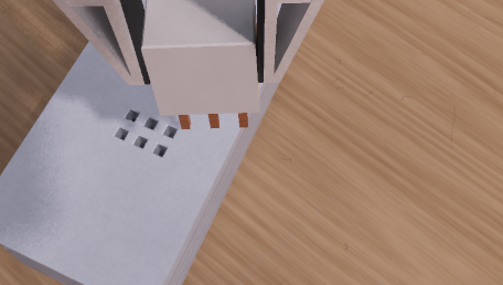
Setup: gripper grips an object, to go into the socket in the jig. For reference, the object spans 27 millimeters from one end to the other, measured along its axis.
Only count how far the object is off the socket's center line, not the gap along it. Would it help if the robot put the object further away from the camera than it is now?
Yes
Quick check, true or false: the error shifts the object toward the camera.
True
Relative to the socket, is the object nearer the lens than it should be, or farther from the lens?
Nearer
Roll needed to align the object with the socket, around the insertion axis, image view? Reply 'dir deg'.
cw 25
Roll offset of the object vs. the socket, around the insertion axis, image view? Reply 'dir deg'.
ccw 25
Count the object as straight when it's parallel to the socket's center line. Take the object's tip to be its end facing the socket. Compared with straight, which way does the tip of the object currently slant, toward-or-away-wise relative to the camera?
Toward the camera
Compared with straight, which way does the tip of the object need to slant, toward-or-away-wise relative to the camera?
Away from the camera
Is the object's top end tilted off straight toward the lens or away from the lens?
Away from the lens, 6 degrees.
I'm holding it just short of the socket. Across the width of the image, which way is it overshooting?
To the right.
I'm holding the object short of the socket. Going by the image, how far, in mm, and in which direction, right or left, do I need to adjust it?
14.5 mm, left
